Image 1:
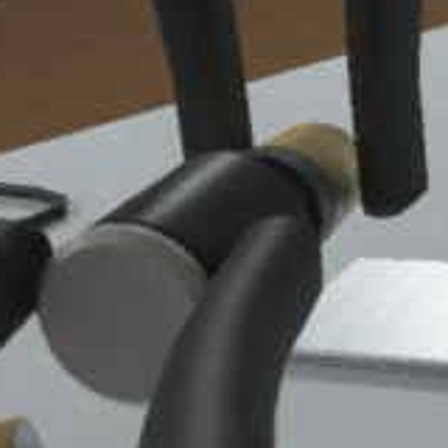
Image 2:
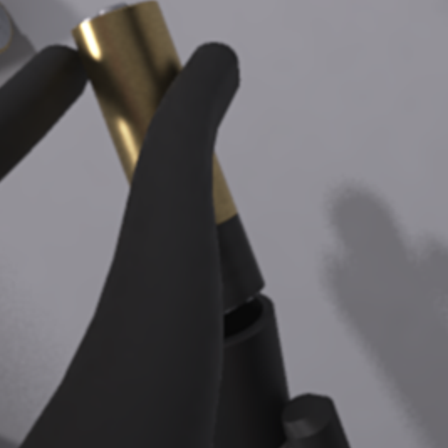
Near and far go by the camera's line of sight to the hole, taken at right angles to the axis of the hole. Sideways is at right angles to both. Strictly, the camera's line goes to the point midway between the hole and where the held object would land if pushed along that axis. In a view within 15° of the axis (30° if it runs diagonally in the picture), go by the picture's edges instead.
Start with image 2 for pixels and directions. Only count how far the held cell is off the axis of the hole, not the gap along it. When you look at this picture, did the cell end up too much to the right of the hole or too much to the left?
right
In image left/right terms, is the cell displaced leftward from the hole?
No
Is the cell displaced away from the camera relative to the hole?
No
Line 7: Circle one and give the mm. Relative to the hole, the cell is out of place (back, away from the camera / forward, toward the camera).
Forward, toward the camera, 0.9 mm
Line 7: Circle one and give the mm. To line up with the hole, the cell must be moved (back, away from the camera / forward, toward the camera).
Back, away from the camera, 0.9 mm
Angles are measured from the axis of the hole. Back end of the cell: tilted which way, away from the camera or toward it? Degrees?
Away from the camera, 16.7°
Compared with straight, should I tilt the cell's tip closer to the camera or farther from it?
Farther from the camera.
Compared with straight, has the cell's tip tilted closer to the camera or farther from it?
Closer to the camera.
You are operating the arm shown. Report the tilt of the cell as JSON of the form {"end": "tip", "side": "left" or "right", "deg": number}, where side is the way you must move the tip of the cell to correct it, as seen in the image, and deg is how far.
{"end": "tip", "side": "left", "deg": 10.0}
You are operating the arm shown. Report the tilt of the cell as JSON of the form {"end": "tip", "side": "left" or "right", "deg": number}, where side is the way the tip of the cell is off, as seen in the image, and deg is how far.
{"end": "tip", "side": "right", "deg": 10.0}
